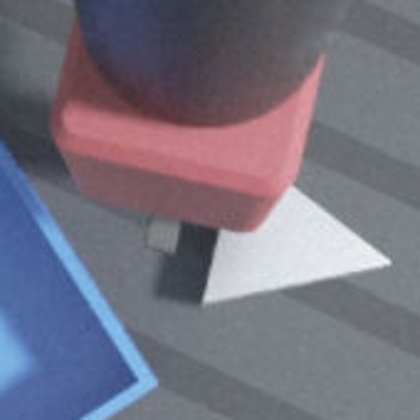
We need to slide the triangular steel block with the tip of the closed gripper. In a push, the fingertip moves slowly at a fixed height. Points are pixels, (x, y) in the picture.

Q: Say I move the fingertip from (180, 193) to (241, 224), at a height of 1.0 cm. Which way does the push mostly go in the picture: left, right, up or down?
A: right

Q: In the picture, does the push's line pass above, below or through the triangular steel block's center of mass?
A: Through it

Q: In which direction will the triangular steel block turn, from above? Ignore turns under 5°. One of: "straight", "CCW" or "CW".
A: straight
